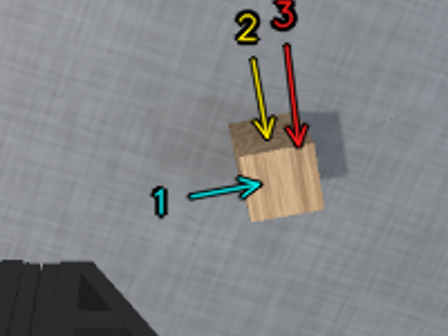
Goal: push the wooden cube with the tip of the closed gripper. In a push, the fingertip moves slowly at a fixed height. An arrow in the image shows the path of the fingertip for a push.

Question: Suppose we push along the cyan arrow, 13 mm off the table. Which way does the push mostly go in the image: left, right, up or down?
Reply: right

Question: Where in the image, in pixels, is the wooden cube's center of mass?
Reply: (274, 165)

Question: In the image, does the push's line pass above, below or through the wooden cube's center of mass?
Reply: Below it

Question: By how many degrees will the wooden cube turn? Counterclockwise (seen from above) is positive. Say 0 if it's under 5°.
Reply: 35
